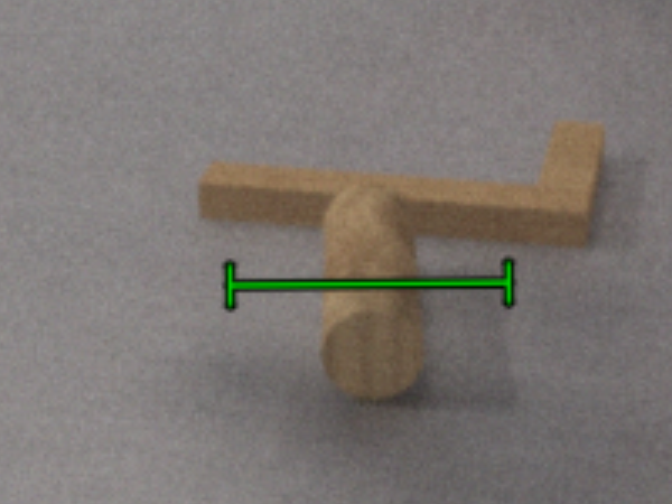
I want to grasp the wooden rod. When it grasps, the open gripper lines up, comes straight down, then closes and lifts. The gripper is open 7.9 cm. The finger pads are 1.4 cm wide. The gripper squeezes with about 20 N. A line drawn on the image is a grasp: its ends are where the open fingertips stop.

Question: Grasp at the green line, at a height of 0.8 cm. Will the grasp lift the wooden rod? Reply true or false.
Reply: true
